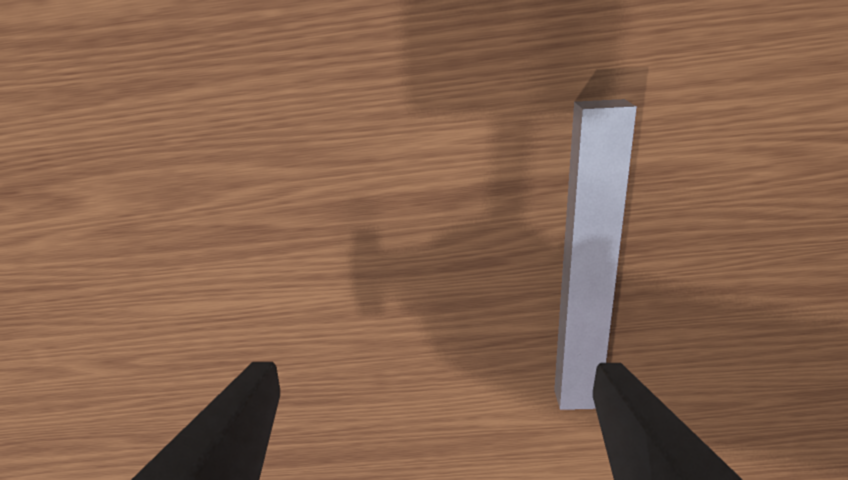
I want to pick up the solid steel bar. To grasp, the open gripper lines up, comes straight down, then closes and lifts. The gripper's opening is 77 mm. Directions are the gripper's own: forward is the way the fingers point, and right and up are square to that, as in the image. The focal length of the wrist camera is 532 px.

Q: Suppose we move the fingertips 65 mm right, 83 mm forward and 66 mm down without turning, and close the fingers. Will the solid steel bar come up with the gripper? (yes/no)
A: no

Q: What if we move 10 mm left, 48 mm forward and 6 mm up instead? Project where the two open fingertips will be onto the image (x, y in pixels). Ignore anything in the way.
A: [286, 263] and [526, 263]

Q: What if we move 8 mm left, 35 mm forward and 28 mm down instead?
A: [292, 374] and [528, 374]
